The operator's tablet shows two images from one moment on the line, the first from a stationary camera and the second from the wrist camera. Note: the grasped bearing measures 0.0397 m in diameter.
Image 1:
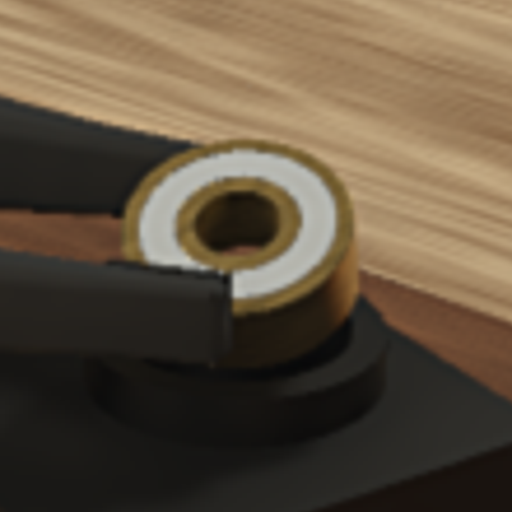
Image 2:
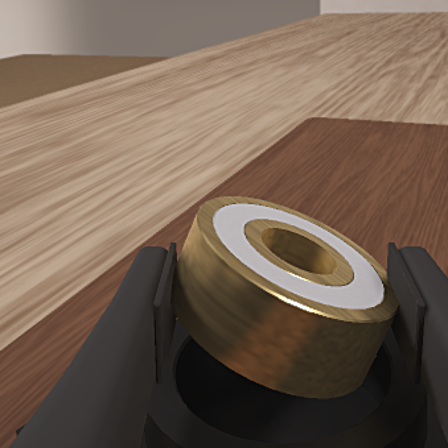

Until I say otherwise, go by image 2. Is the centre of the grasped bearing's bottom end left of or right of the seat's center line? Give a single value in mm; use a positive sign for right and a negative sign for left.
-2
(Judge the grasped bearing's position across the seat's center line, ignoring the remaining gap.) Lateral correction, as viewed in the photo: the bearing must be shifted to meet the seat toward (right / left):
Right
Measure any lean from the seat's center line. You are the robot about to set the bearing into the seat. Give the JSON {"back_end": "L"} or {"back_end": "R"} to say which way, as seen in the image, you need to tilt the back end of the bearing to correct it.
{"back_end": "L"}
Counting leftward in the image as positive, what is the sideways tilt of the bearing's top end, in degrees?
-24°
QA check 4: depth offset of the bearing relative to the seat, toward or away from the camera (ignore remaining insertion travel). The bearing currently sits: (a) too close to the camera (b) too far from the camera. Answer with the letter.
b
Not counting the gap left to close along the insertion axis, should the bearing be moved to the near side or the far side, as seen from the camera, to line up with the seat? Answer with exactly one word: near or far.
near
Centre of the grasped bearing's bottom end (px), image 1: (245, 279)
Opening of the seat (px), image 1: (236, 327)
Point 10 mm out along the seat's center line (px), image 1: (237, 275)
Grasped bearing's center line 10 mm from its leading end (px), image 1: (240, 241)
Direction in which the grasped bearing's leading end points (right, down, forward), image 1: [0.04, 0.65, 0.76]
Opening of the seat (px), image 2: (282, 359)
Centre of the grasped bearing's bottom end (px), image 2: (268, 317)
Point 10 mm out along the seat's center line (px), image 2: (280, 311)
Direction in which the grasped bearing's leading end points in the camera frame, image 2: [-0.37, 0.91, 0.18]
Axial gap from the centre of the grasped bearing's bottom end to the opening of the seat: 8 mm
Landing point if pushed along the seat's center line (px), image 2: (270, 357)
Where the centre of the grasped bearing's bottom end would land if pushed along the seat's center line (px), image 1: (244, 322)
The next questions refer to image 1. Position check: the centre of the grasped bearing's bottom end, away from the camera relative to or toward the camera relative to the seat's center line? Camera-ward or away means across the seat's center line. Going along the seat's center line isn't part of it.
Away
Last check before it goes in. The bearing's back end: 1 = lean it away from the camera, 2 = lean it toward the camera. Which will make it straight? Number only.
1
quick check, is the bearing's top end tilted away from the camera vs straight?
no
